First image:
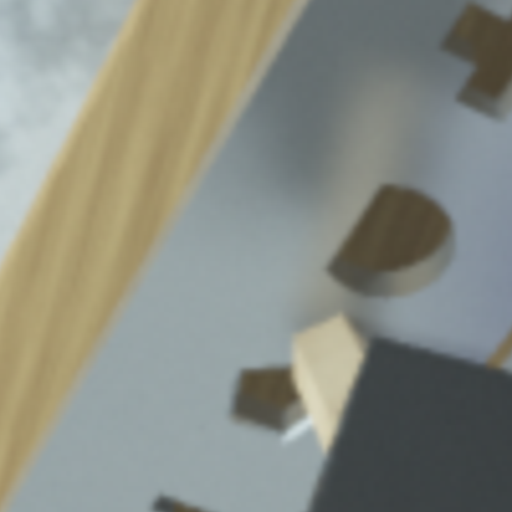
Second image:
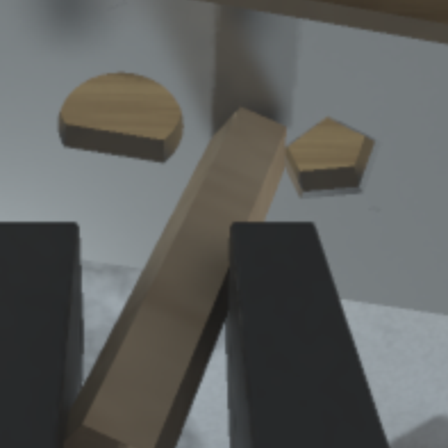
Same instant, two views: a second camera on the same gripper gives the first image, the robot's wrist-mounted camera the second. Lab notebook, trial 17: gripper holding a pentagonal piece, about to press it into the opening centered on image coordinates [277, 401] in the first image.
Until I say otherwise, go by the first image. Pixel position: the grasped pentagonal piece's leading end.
(329, 354)
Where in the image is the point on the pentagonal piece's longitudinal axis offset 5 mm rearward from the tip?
(341, 379)
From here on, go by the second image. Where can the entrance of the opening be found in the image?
(330, 160)
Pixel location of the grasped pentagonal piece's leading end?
(251, 144)
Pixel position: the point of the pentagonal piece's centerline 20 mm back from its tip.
(206, 244)
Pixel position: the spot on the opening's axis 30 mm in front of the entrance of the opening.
(372, 374)
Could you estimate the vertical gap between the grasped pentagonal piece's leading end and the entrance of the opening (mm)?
1
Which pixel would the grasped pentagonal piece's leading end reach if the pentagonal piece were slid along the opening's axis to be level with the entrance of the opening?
(250, 137)
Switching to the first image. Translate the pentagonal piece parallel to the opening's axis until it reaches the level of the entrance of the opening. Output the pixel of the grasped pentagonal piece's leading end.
(329, 346)
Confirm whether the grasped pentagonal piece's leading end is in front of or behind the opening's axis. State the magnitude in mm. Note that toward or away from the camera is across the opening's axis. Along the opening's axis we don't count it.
7 mm in front
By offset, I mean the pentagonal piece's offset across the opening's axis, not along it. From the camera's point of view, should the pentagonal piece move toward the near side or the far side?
Toward the far side.
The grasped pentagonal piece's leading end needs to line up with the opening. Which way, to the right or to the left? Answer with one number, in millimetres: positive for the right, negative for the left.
-5
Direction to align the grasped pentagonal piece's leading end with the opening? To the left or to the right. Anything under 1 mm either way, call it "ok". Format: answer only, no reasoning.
left
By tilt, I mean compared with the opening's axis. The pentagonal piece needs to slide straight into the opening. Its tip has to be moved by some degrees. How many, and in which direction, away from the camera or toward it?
13 degrees, toward the camera.
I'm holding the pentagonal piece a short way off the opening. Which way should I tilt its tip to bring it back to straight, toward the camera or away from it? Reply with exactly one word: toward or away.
toward
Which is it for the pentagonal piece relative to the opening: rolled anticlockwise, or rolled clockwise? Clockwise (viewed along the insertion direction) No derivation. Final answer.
anticlockwise
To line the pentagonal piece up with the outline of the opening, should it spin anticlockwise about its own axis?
no
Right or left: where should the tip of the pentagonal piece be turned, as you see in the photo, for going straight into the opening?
right
